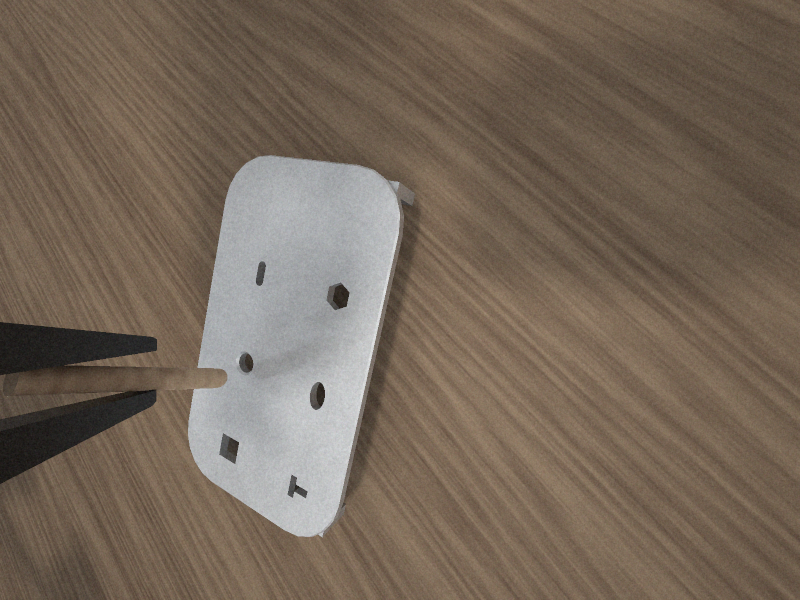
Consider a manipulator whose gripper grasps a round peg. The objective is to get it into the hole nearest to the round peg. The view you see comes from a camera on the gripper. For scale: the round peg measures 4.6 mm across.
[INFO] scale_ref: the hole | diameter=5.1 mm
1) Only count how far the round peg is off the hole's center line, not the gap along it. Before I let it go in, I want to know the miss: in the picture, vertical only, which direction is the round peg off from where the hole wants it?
Down
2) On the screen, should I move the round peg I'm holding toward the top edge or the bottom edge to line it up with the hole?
top
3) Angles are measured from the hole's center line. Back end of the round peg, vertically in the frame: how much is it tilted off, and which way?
12°, up
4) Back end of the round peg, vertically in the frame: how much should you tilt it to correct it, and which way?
12°, down
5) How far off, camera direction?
2.0 mm too far from the camera.
